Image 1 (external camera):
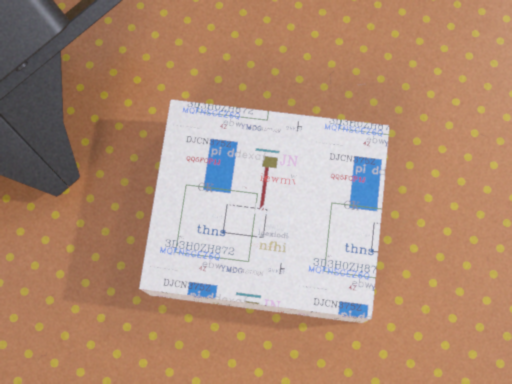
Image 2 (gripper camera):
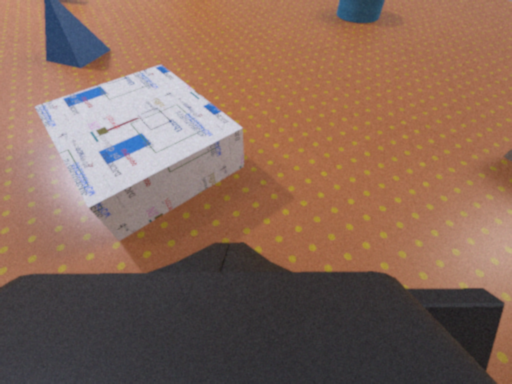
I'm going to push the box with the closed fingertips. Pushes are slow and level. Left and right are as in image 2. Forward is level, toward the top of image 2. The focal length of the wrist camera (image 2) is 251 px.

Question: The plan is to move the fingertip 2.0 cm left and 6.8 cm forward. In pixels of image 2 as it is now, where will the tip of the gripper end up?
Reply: [202, 138]

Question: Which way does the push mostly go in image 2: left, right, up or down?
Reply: up

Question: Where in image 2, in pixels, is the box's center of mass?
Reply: [143, 137]

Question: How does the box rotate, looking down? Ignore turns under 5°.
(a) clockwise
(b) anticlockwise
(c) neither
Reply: b

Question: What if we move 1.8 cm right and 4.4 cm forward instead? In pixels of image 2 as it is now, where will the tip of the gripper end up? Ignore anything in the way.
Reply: [270, 169]
